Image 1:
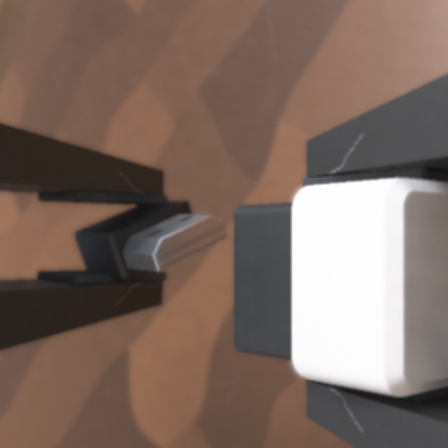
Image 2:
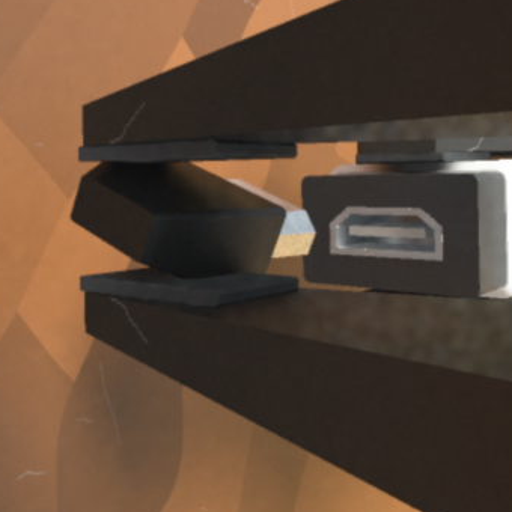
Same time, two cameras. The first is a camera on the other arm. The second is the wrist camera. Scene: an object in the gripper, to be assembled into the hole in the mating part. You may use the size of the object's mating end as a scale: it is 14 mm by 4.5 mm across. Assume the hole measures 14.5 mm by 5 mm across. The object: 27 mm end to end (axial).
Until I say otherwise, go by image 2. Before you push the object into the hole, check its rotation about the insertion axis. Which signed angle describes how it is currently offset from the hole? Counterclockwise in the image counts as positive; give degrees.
-22.2°

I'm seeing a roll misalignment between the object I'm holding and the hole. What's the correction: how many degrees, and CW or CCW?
22.2° CCW

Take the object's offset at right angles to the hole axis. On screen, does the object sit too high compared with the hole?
Yes

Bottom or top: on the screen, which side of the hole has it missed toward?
top

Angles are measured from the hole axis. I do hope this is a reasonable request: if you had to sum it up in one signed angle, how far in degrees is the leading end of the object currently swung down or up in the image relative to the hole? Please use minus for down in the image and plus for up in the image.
-2.1°

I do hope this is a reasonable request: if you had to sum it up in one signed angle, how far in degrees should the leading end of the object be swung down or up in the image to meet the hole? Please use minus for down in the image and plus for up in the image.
+2.1°
